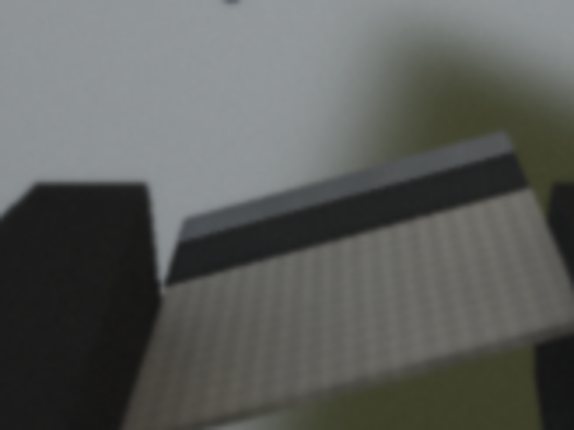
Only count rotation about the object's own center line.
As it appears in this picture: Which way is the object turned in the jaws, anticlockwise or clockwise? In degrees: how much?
15° anticlockwise
